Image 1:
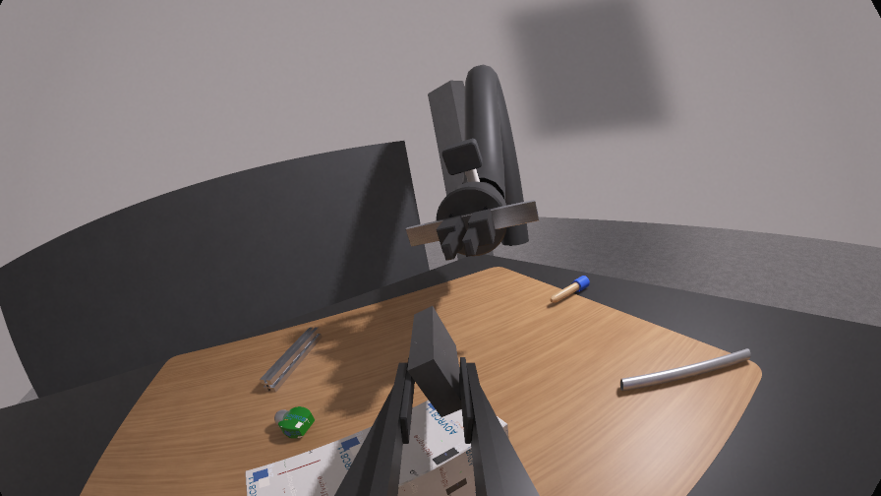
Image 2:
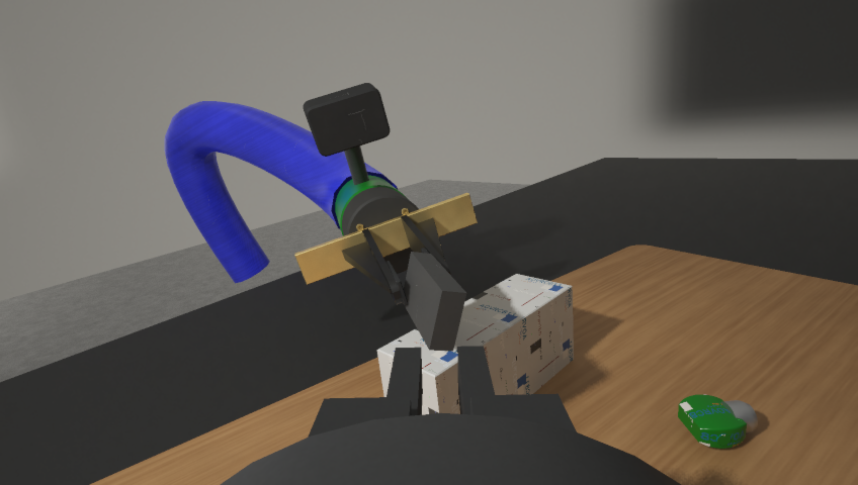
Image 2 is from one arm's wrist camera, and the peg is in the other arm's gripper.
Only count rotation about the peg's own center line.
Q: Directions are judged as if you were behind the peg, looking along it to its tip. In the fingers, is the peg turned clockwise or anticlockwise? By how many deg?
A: Anticlockwise, 28°
